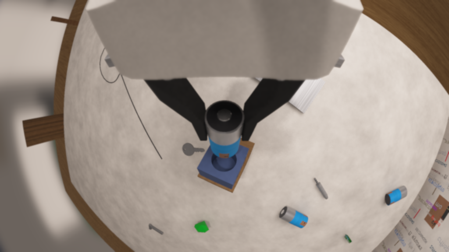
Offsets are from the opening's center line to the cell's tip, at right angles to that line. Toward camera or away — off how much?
5.0 mm away from the camera.
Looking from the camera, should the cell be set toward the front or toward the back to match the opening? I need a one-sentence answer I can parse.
It should be set toward the front.
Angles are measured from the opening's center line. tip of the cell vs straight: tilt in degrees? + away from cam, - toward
+4°
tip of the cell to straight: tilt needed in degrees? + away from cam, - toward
-4°
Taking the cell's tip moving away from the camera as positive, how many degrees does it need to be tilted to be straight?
-4°
